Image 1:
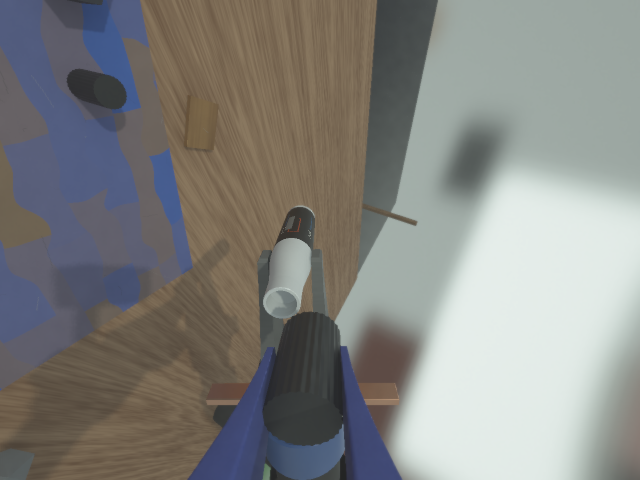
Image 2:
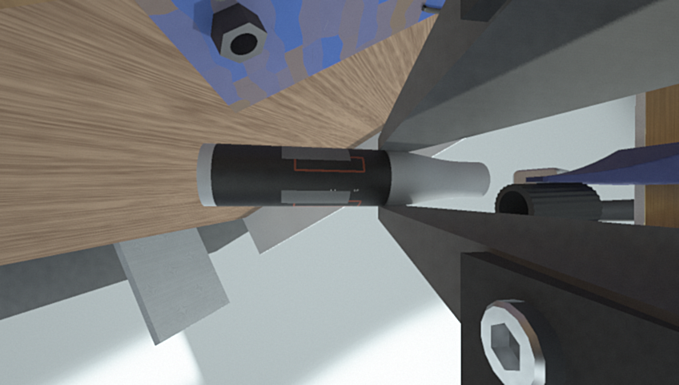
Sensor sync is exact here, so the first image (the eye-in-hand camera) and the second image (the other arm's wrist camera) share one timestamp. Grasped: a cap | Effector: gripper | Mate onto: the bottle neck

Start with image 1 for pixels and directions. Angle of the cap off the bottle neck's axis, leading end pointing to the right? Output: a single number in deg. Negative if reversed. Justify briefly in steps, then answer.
Leading end at (311, 335)
30 mm back along its center line: (302, 419)
If it were straight, that would be at (307, 419)
The difference has a component of 5.0 px to the left
At about 3.99 px/mm, that's 5.0 / 3.99 = 1.3 mm
Its tail end leans asin(1.3 / 30) = 2° that way, so its leading end points to the right
Final answer: 2
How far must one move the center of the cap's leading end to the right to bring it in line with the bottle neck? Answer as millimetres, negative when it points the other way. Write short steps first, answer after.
Leading end at (311, 335), bottle neck at (281, 303)
Gap along the axis ≈ 11.4 mm
Pushed straight on, it lands at (312, 314)
Its miss has a component of 31.9 px to the right
Scale that way ≈ 2.6 px/mm
Offset = 31.9 / 2.6 = 12.3 mm
Final answer: -12.3
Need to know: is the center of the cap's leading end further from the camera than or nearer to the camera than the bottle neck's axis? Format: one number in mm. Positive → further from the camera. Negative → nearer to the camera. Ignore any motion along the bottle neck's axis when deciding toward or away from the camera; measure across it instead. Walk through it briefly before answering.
Image 1: leading end at (311, 335), bottle neck at (281, 303)
Image 2: leading end at (512, 209), bottle neck at (478, 180)
Let g be the gap along the axis, d the offset away from image 1's camera, and s the offset to the right in image 1
s ≈ 12.3 mm
In image 1 it looks 8.4 mm out along the axis: 0.59 g + 0.8 d - 0.08 s = 8.4
In image 2 it looks 12.7 mm out along the axis: 0.8 g + 0.58 d + 0.13 s = 12.7
Solving: g = 11.5 mm, d = 3.2 mm
Final answer: 3.2
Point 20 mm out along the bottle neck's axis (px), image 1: (273, 341)
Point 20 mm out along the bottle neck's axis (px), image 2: (520, 181)
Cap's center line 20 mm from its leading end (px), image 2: (555, 207)
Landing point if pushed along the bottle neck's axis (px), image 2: (487, 209)
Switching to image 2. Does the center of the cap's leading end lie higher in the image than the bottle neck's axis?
No
